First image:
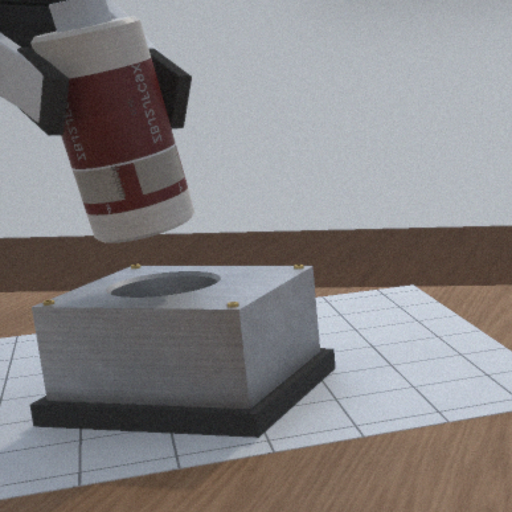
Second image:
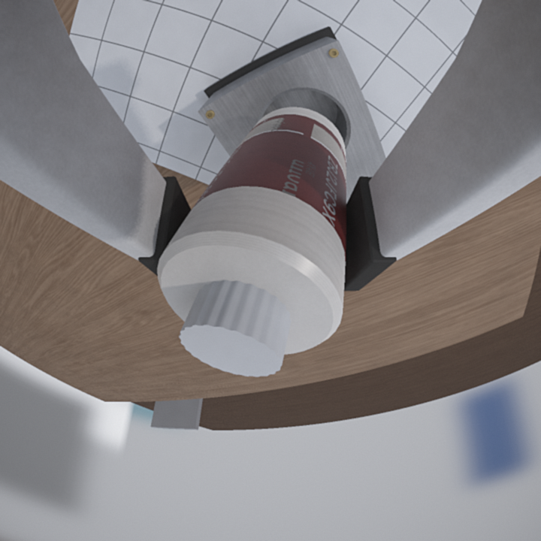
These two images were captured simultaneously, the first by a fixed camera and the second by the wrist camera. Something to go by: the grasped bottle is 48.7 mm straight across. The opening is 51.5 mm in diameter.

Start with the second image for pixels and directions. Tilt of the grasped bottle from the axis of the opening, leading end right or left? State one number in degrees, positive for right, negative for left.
9.4
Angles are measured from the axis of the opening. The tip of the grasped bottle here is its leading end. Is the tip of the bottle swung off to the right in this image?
Yes.
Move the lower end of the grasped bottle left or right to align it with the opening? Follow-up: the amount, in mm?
5.5 mm right
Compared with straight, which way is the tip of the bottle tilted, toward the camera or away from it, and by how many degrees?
Away from the camera, 2.8°
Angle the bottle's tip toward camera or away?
toward
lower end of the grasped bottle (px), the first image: (146, 227)
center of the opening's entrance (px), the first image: (164, 283)
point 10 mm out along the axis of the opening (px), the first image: (161, 263)
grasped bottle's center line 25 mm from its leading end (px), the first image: (130, 177)
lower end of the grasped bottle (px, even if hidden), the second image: (296, 152)
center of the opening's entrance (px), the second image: (304, 132)
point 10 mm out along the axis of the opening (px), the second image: (305, 138)
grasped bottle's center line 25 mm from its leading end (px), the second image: (288, 175)
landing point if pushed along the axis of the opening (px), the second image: (294, 131)
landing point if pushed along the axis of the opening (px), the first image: (153, 285)
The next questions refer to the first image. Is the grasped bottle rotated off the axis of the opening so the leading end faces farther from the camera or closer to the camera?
farther
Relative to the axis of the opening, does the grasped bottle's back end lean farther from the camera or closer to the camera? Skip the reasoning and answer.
closer
